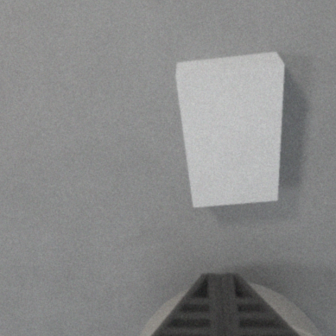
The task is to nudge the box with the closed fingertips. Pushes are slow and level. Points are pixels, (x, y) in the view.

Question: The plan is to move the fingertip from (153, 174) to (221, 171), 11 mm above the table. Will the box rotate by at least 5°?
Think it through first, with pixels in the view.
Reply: In the view, it goes mostly right.
The center of mass is at (231, 136).
The push's line passes below the center of mass.
Pushing right, below the center of mass, turns it counterclockwise.
Answer: Yes.
